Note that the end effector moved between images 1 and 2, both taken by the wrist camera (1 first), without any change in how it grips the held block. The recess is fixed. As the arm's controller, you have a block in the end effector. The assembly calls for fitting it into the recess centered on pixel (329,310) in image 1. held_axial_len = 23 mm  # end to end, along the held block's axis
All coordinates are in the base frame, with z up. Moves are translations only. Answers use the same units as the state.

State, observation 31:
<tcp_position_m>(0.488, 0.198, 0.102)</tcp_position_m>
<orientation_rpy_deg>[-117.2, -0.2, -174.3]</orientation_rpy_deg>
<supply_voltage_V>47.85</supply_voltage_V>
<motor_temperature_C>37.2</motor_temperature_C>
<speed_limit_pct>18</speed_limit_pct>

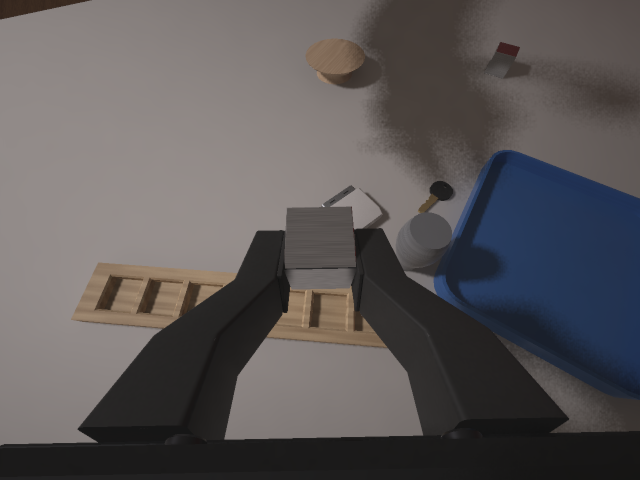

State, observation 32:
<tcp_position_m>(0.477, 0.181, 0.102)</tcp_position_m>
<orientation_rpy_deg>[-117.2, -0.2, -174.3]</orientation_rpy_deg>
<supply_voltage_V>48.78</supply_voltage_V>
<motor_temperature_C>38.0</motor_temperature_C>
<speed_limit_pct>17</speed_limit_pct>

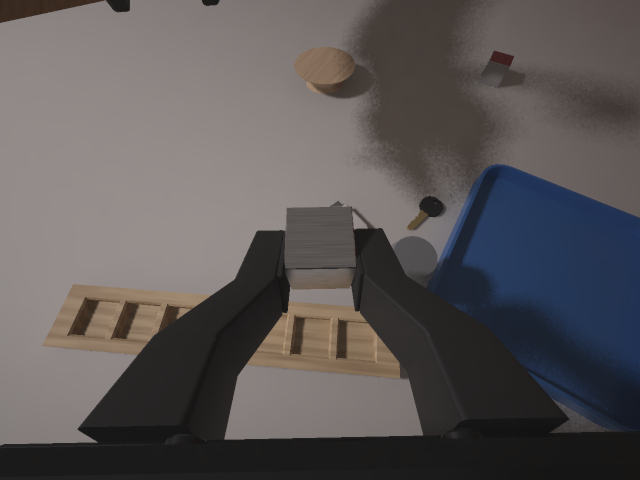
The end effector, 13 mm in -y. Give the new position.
(0.477, 0.168, 0.102)
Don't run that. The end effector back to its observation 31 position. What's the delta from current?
(0.011, 0.017, 0.000)
